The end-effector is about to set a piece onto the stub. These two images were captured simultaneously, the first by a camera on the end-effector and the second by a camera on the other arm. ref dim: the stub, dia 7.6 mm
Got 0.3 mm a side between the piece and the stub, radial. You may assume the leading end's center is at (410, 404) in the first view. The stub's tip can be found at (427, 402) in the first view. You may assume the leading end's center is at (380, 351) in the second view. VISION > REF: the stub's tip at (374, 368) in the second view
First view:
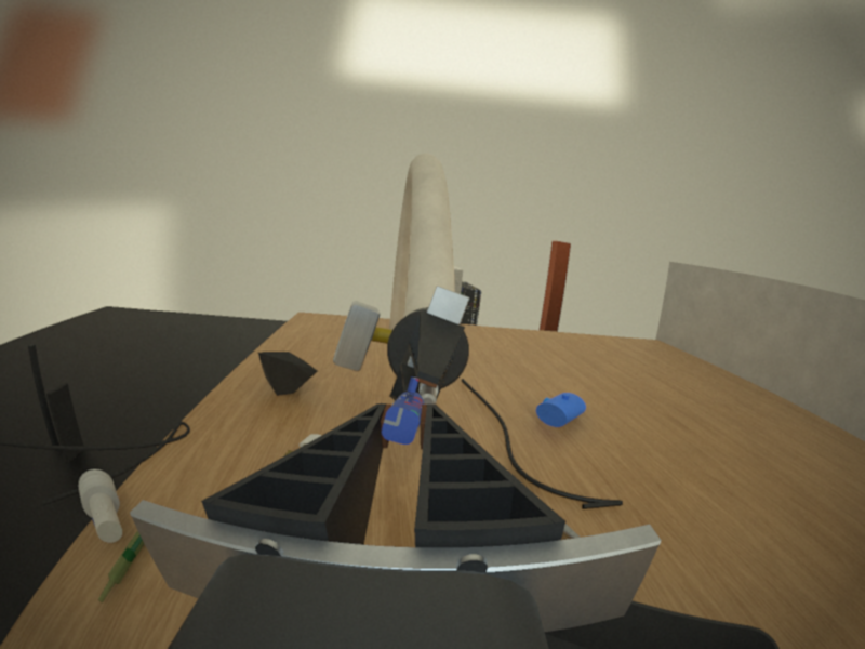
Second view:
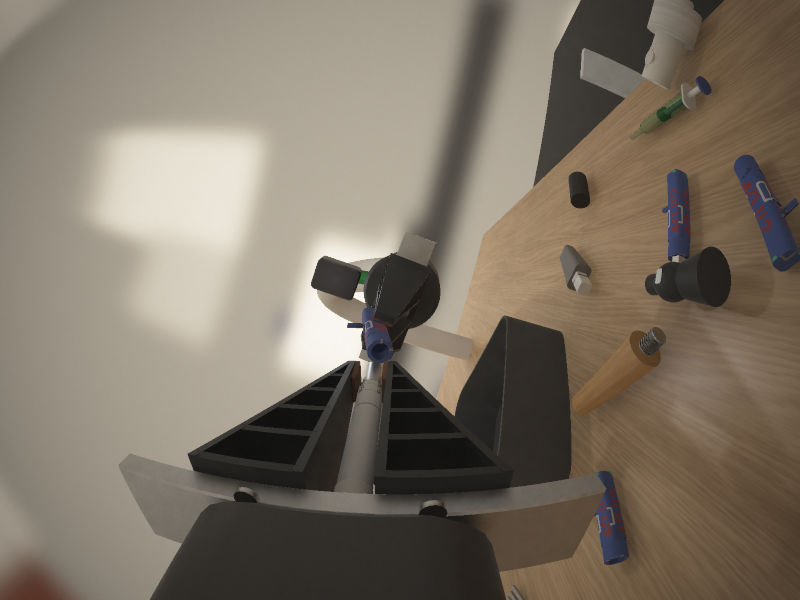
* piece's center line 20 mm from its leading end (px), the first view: (407, 411)
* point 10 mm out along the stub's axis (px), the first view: (427, 409)
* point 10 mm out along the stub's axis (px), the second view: (376, 359)
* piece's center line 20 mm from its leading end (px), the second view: (376, 335)
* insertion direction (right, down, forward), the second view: [0.00, 0.22, -0.98]
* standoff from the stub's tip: 2.7 mm
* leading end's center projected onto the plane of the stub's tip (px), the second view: (380, 353)
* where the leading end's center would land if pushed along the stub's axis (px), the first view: (411, 402)
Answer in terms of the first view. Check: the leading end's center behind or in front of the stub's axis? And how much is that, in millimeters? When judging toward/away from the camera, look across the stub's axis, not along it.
behind, 1.2 mm
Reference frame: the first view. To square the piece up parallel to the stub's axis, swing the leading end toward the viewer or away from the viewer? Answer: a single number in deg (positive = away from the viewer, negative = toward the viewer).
-10
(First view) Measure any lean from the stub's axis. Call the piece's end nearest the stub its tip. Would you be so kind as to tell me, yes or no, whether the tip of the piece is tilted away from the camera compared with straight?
Yes
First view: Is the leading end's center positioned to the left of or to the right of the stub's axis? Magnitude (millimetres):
left, 7.3 mm
